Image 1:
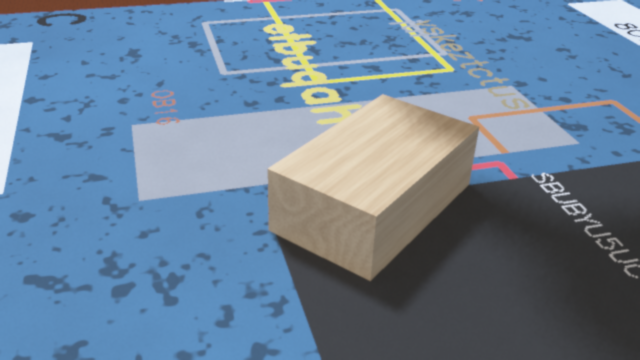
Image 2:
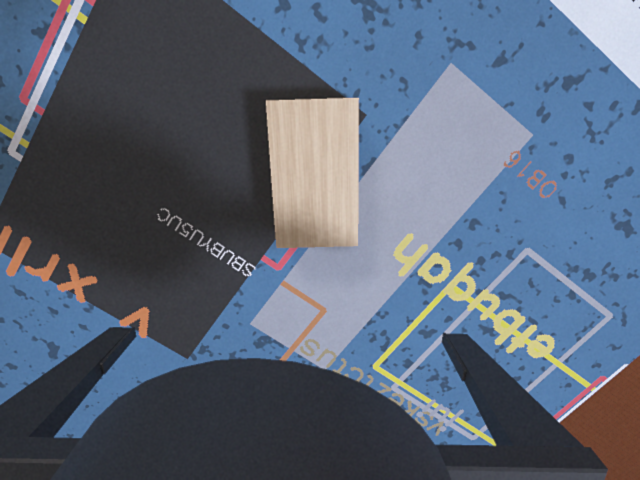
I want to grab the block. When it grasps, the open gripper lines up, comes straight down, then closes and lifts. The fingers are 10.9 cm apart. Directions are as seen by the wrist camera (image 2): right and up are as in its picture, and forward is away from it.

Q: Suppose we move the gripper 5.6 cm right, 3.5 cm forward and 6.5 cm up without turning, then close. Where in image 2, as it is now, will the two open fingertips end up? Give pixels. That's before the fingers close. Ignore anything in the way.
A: (299, 168) and (541, 173)

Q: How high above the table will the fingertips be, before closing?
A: 1.1 cm

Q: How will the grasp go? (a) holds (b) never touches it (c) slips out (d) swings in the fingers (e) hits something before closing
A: e
